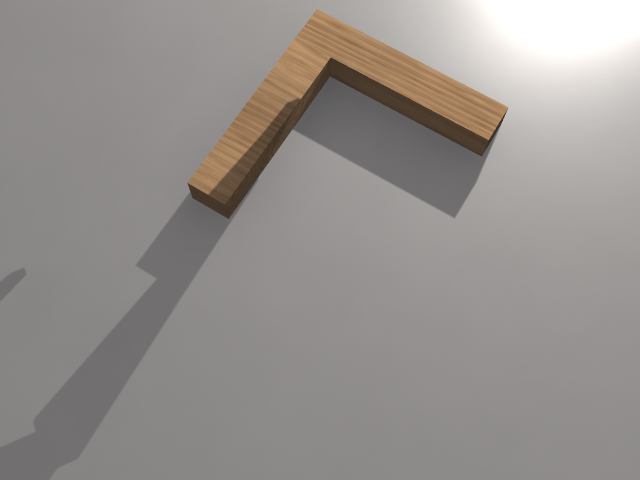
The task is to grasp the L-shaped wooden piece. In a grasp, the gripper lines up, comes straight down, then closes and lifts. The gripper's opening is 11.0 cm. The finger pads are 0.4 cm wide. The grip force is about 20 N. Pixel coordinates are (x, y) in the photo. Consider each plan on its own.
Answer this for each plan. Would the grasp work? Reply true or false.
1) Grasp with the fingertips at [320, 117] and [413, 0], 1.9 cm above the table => true
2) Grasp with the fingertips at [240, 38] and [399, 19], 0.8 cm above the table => false
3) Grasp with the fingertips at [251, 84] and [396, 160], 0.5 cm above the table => true
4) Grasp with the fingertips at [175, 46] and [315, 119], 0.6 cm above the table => true
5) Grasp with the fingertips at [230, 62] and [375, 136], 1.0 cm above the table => true
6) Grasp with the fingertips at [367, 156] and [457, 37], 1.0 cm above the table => true
